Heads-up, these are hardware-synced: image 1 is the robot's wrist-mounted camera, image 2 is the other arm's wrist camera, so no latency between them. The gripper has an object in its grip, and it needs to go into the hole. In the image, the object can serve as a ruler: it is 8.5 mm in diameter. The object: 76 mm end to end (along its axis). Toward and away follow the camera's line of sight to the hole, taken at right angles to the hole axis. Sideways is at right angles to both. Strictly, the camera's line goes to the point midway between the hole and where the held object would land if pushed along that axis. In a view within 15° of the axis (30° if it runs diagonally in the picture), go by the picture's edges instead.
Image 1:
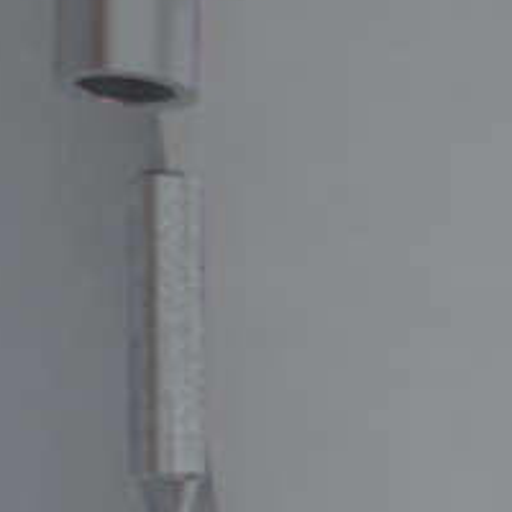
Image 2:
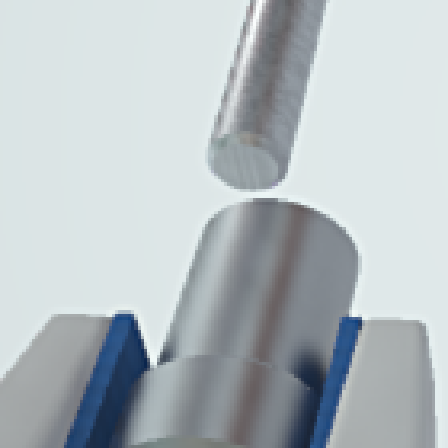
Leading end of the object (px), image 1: (165,177)
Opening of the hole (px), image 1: (126,91)
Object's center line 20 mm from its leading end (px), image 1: (166,355)
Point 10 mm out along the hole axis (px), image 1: (125,179)
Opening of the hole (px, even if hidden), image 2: (280,256)
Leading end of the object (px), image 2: (245,168)
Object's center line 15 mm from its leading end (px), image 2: (270,73)
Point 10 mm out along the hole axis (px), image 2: (300,187)
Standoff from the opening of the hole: 10 mm
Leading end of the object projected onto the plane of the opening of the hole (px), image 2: (222,237)
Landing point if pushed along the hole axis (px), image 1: (166,85)
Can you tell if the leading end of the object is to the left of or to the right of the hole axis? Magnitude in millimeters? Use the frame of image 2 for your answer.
6 mm left
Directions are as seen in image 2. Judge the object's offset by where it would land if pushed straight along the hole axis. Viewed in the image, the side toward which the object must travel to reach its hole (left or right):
Right
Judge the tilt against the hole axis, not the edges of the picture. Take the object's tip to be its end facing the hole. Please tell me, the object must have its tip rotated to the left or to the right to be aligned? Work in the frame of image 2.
To the left.
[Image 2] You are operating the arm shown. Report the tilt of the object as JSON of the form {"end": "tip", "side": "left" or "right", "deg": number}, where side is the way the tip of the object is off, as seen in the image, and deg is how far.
{"end": "tip", "side": "right", "deg": 3}
